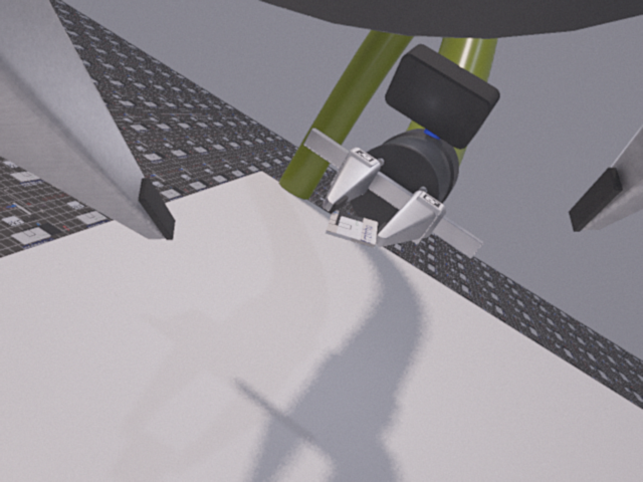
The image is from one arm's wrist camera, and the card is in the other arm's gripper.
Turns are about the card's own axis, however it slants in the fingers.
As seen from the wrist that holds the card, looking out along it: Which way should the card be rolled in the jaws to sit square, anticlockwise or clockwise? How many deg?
Anticlockwise, 15.0 deg
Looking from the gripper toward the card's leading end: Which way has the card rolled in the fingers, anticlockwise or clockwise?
Clockwise
